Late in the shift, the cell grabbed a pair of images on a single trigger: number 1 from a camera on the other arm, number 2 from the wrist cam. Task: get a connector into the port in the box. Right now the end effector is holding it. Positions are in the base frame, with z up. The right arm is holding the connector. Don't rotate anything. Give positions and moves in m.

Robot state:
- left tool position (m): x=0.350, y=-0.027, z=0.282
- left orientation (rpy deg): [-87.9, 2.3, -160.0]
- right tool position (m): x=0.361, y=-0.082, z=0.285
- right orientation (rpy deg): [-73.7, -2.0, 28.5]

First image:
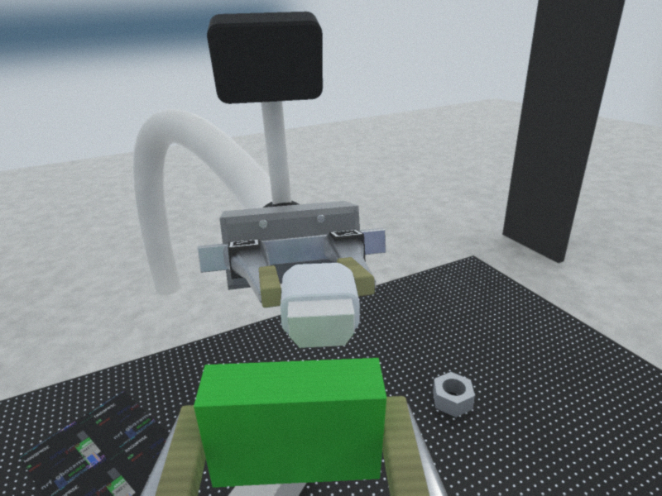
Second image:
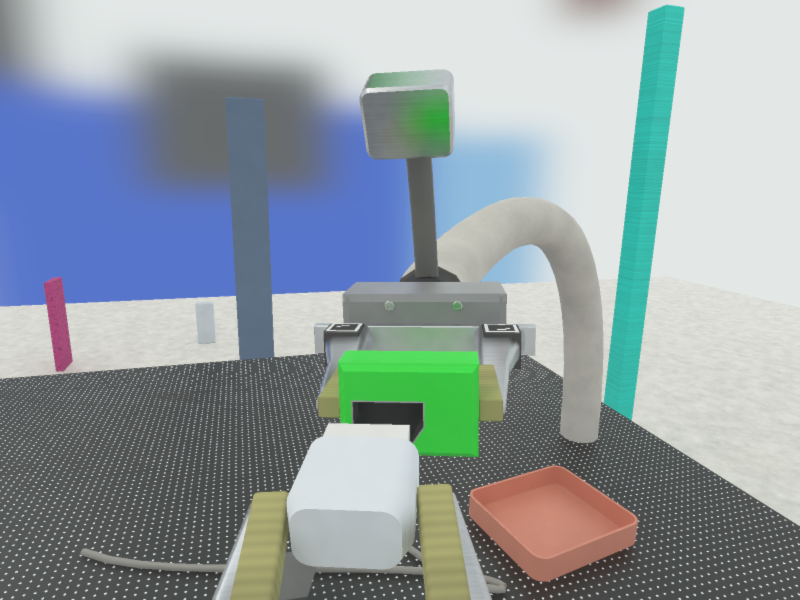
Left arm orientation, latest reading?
[-87.9, 2.3, -160.0]
